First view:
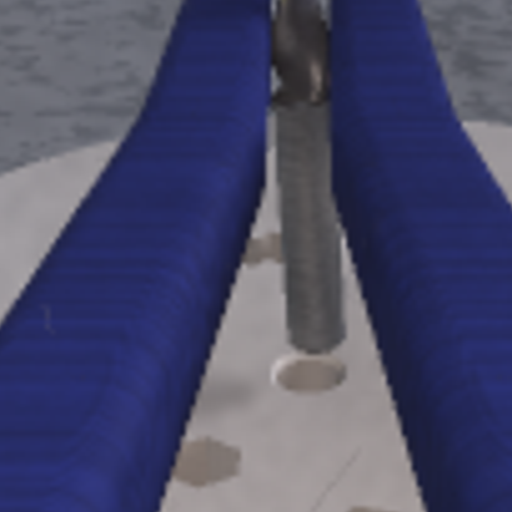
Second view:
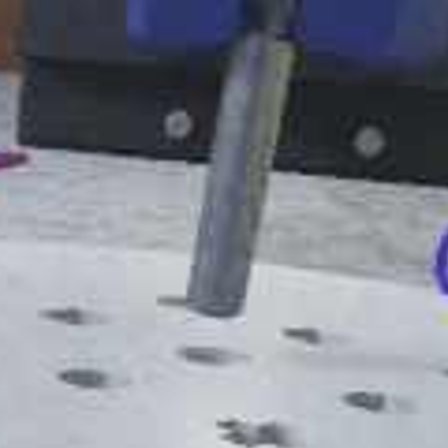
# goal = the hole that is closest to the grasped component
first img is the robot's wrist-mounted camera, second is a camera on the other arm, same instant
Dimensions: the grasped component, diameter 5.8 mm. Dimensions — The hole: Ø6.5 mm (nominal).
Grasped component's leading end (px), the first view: [317, 341]
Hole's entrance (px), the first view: [309, 371]
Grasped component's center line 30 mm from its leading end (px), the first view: [299, 63]
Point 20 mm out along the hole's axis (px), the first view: [308, 192]
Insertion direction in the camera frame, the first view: [0.00, 0.94, 0.34]
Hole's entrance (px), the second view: [214, 356]
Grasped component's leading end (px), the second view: [212, 312]
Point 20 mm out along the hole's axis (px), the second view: [241, 153]
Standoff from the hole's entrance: 4 mm
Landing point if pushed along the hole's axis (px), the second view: [207, 352]
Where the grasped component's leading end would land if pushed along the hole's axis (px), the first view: [317, 377]

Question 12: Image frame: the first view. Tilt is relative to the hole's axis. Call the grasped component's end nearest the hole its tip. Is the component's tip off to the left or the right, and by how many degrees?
The right, 3°

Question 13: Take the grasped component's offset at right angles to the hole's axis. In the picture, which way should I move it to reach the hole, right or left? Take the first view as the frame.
left

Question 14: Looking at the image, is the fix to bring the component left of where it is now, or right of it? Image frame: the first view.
The fix is to bring it left.

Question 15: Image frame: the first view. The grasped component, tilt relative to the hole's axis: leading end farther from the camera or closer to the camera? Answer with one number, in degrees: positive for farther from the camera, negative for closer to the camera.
0

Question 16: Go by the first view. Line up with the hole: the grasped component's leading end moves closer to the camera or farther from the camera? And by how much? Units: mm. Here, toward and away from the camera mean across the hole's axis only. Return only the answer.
Farther, 1 mm

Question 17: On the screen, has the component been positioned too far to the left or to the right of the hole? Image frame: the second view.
It has been positioned too far to the left.

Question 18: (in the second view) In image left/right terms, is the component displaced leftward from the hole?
Yes
